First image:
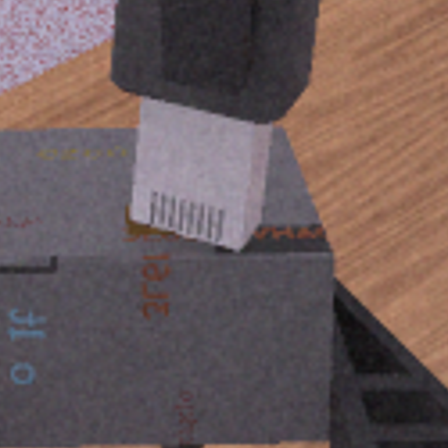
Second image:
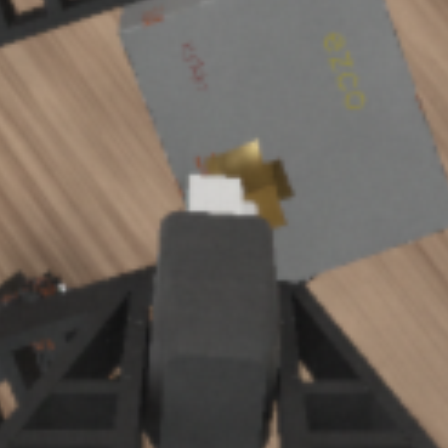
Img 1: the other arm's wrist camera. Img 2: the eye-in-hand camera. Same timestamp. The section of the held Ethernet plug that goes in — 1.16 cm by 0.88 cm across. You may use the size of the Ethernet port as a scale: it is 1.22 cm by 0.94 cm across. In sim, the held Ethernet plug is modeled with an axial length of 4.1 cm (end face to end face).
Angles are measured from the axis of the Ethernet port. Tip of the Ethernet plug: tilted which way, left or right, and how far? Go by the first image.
5° to the left

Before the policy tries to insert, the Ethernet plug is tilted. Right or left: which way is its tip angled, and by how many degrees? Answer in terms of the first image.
Left, 5 degrees

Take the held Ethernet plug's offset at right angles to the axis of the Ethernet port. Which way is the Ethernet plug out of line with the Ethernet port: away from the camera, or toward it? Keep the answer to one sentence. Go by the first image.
It is out of line toward the camera.

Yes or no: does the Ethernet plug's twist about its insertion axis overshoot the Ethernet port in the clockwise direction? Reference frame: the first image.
Yes

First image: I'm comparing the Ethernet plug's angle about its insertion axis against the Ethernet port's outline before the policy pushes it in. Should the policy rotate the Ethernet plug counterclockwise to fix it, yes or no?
Yes.

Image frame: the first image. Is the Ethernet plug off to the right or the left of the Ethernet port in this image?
The right

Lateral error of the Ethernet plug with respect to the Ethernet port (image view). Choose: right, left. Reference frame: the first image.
Right

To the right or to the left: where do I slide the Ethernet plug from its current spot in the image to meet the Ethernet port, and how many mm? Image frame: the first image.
To the left, 1.2 mm
